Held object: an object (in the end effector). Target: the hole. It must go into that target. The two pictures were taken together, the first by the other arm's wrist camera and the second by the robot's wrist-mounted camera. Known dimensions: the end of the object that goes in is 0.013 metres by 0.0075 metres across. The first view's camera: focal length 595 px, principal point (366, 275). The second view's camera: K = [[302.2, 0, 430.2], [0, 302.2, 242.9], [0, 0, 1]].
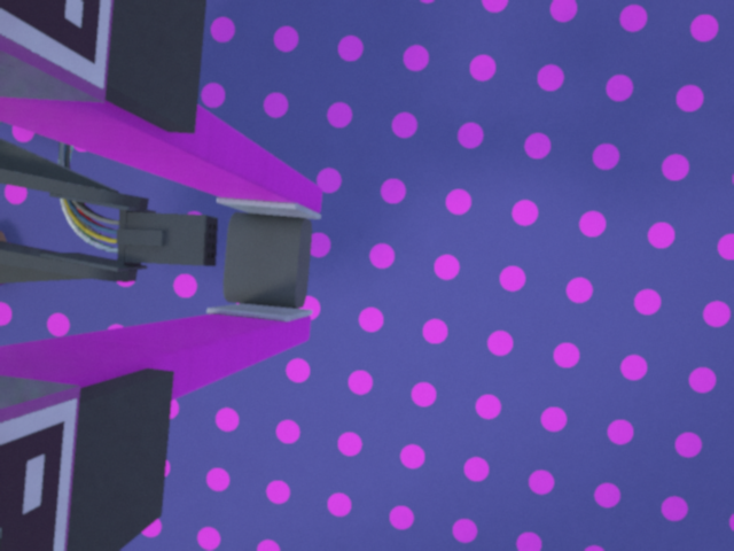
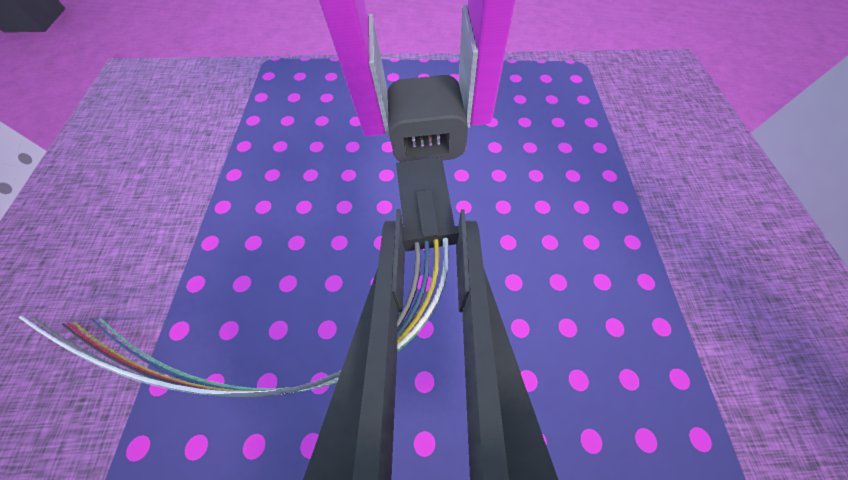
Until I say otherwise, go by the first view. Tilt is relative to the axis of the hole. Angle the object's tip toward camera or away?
away
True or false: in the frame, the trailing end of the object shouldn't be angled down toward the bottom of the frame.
True
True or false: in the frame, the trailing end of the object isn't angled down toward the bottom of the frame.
False
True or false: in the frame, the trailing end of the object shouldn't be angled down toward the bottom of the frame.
True
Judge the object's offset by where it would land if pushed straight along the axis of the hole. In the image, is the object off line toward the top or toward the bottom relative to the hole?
Toward the top
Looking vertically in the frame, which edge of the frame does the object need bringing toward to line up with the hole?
The bottom edge
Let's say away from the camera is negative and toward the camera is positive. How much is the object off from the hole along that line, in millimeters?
-1 mm
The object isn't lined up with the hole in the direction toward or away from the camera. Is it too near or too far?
Too far
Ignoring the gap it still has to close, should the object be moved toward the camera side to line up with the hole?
Yes
